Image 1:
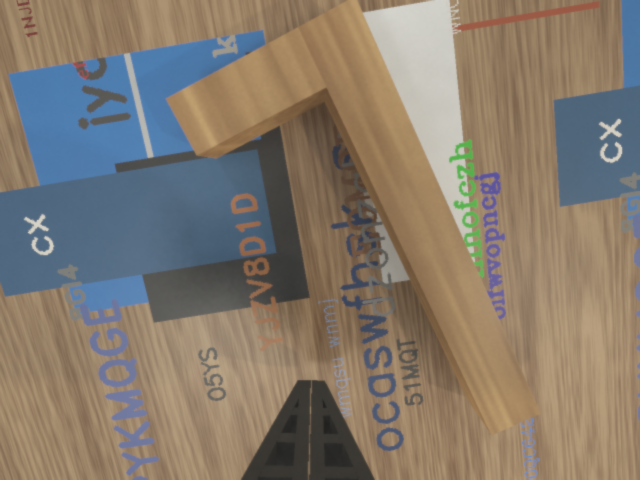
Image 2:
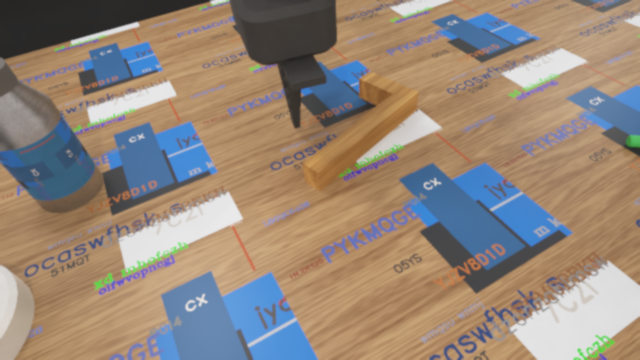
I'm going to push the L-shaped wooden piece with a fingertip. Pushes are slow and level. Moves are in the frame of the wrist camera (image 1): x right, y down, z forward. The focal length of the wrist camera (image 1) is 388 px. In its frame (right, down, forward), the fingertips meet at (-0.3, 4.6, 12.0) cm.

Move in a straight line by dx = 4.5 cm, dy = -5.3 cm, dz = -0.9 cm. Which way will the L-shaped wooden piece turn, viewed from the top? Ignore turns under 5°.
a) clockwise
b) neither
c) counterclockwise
c

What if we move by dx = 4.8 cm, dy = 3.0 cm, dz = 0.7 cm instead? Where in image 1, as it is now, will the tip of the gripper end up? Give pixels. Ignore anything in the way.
(459, 470)

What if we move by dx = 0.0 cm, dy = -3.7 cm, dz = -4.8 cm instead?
(305, 285)
